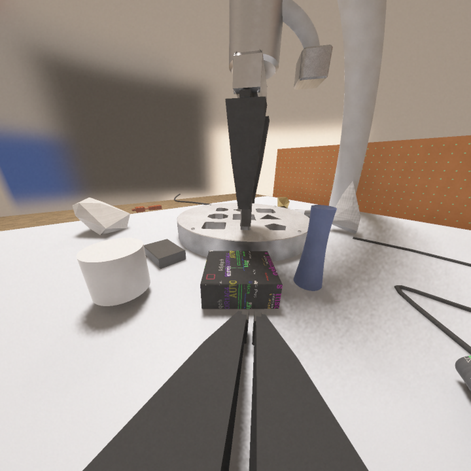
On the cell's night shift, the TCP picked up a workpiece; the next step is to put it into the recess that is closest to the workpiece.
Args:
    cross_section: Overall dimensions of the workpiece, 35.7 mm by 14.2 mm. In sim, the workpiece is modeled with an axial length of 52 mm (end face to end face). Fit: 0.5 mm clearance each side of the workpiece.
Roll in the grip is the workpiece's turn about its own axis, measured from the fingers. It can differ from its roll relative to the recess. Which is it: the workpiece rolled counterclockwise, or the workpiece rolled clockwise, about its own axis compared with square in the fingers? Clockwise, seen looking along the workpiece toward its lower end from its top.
Counterclockwise
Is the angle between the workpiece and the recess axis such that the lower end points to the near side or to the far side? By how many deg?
0 degrees
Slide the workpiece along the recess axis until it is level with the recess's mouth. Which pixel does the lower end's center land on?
(244, 228)
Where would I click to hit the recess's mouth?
(245, 226)
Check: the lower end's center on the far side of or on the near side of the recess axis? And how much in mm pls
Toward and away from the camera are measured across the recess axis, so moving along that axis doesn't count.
Can't tell exactly from this view: probably between 17.0 mm to the near side and 4.0 mm to the far side. A closer look or another angle would help.
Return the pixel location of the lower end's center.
(245, 222)
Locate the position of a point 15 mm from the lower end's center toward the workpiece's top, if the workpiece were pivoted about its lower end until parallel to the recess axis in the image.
(245, 212)
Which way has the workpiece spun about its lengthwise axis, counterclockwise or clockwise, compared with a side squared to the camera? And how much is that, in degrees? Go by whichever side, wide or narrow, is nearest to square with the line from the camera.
Counterclockwise, 3 degrees
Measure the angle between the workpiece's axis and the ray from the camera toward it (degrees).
73 degrees
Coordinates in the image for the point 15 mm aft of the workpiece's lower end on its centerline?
(245, 212)
